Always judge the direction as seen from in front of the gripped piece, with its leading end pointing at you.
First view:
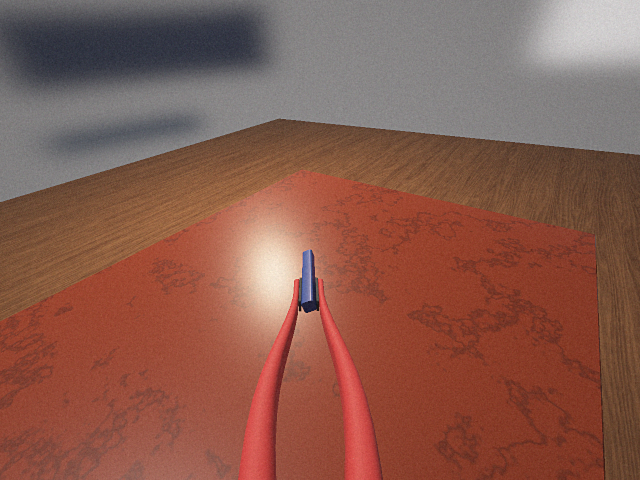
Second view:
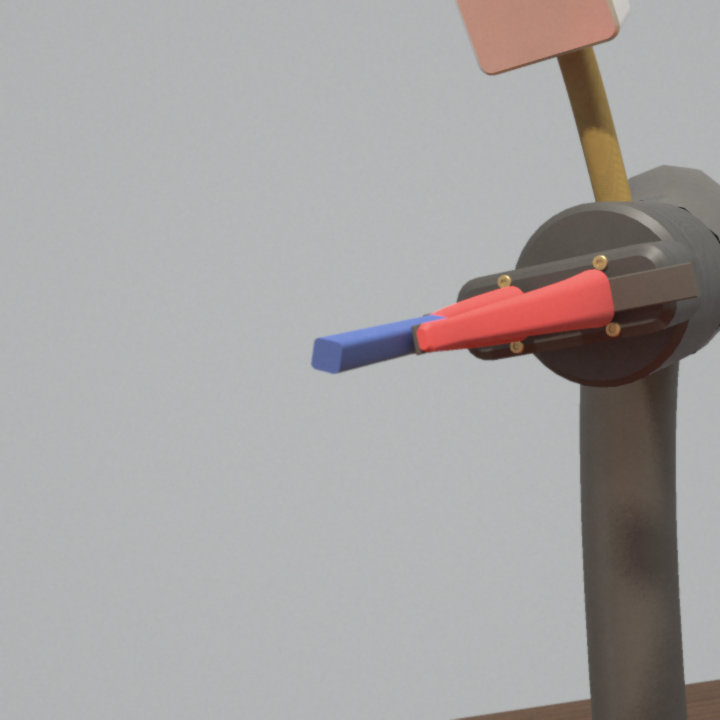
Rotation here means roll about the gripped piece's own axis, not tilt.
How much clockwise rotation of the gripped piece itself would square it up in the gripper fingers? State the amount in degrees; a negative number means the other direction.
-22
